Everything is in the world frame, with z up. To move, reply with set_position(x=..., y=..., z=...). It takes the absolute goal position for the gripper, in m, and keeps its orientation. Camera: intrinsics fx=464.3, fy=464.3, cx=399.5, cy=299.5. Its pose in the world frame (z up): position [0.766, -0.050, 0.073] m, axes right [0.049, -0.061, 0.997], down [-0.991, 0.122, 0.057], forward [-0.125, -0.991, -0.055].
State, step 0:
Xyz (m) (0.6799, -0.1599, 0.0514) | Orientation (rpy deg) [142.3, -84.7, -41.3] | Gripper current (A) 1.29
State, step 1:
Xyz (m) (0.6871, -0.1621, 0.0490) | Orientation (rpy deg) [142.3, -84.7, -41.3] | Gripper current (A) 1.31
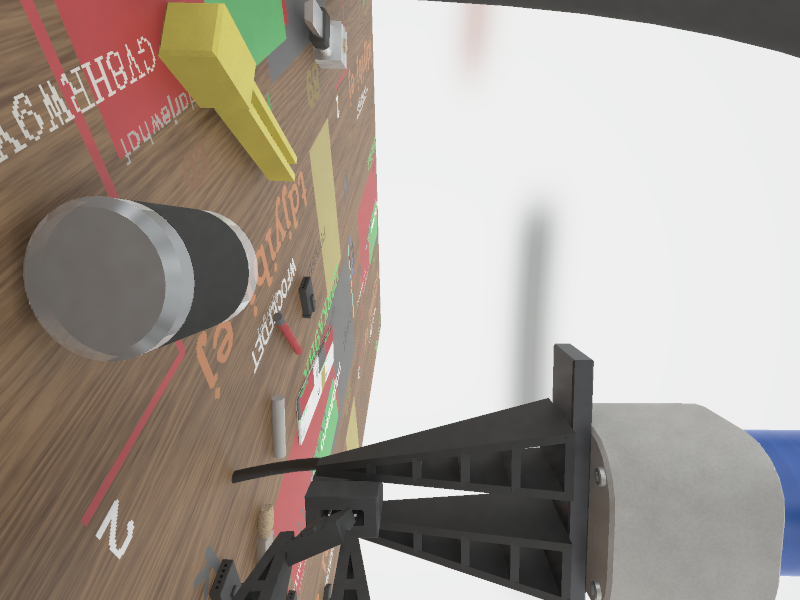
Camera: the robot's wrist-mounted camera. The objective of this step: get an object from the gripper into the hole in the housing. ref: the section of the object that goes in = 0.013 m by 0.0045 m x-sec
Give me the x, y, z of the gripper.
(0.6871, -0.1621, 0.0490)
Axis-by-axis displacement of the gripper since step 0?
(0.0072, -0.0022, -0.0024)
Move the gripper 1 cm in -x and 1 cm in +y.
set_position(x=0.6771, y=-0.1521, z=0.0490)
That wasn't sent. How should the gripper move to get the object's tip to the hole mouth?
set_position(x=0.6854, y=-0.1675, z=0.0505)
